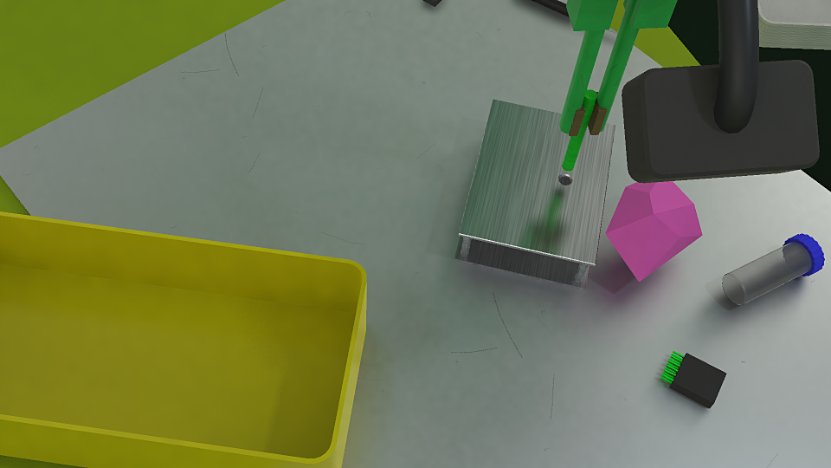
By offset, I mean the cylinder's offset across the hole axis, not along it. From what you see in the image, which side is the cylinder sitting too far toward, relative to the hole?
The left
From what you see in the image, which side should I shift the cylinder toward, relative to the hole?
The right
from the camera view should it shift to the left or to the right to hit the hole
to the right
